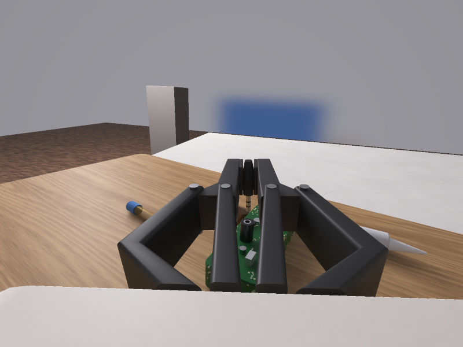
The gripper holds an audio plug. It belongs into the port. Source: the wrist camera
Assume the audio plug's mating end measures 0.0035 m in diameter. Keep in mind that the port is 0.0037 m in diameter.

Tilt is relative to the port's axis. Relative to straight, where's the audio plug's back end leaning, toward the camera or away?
It's leaning toward the camera.
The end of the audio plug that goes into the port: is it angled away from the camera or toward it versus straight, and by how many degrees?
Away from the camera, 3.6°
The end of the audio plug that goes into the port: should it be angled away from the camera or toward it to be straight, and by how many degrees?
Toward the camera, 3.6°
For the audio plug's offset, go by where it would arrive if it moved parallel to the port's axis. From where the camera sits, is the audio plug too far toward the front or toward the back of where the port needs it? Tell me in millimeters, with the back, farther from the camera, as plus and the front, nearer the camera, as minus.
-2.6 mm
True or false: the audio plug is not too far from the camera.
True
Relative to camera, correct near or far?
Far
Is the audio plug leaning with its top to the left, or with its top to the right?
Top to the left
